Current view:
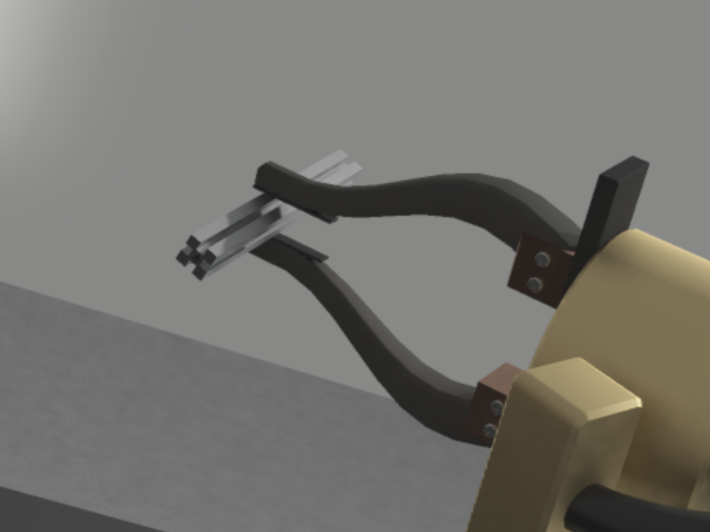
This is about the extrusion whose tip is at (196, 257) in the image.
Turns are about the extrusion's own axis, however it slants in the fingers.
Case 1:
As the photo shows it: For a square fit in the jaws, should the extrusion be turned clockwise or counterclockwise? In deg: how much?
Counterclockwise, 20°
